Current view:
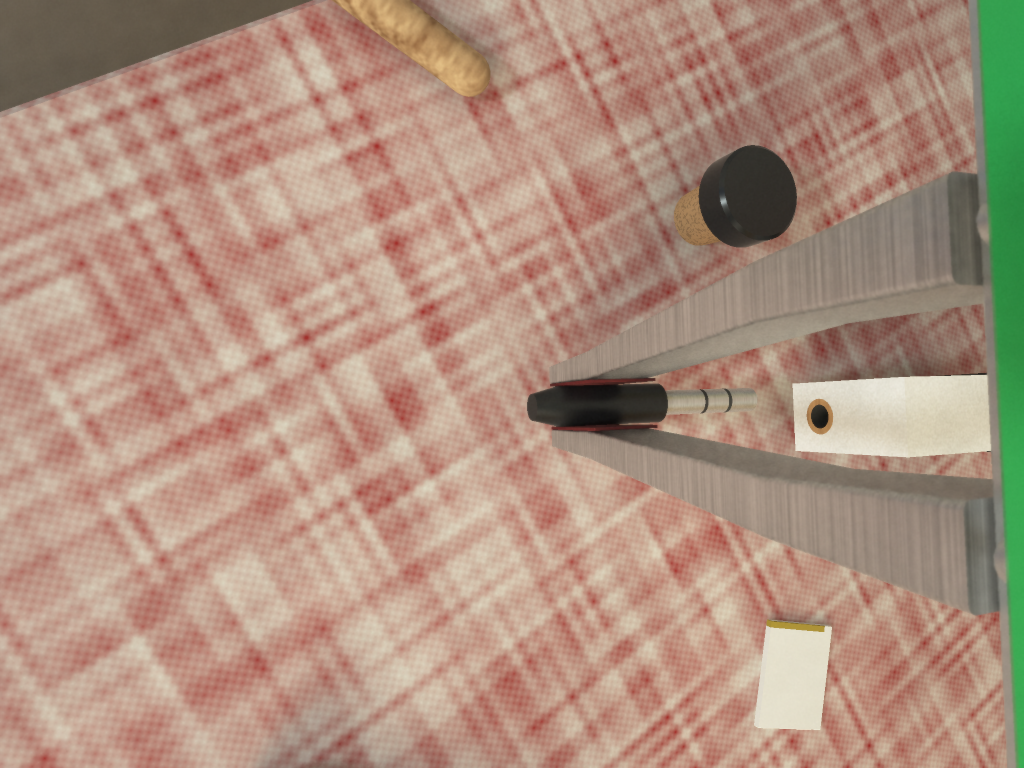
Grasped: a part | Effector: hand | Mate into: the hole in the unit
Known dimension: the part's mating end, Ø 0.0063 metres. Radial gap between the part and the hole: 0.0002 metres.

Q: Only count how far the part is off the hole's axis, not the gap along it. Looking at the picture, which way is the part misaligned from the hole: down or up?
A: Up
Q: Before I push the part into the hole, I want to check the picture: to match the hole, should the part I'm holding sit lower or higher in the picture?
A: lower
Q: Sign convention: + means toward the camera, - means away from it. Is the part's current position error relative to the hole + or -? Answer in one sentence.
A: The error is +.
